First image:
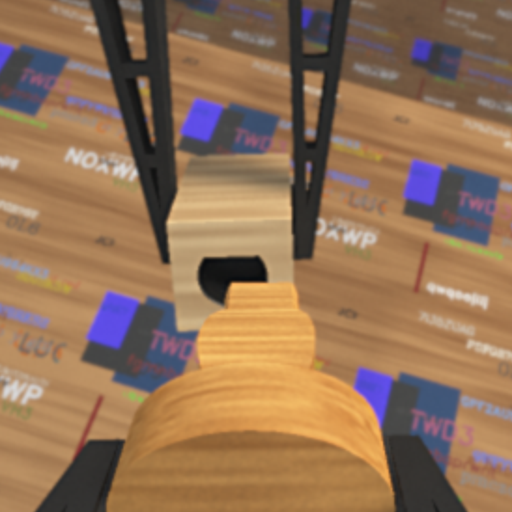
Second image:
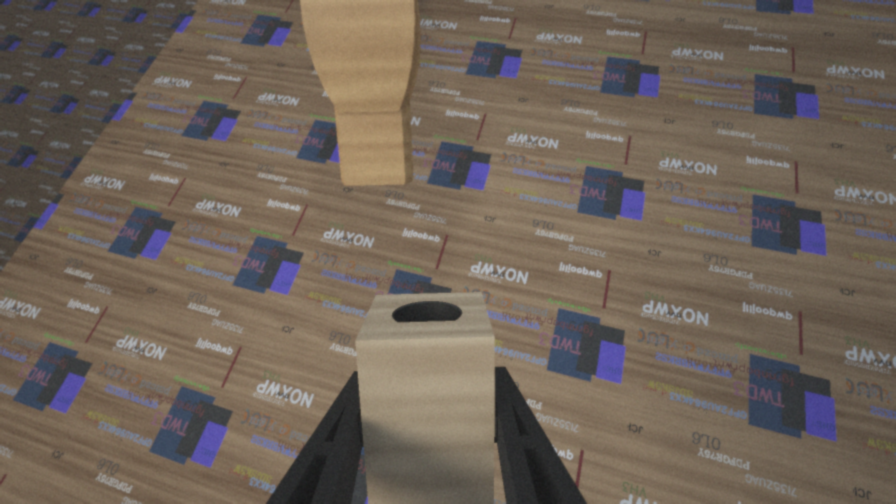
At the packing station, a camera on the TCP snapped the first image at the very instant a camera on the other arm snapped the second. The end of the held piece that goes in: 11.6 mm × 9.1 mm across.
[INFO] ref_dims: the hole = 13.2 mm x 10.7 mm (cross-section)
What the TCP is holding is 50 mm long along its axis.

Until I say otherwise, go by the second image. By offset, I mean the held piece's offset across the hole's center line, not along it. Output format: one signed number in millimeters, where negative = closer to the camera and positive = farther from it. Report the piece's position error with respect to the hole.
-8

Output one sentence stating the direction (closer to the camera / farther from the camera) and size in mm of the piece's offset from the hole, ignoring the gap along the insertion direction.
The piece is 8 mm closer to the camera.

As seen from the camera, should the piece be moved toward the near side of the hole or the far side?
far

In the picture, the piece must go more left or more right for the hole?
More right

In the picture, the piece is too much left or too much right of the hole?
Too much left

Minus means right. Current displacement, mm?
8 mm

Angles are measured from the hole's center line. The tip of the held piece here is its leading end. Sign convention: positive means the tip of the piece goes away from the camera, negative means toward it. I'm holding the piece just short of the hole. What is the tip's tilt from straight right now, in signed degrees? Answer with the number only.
3.0
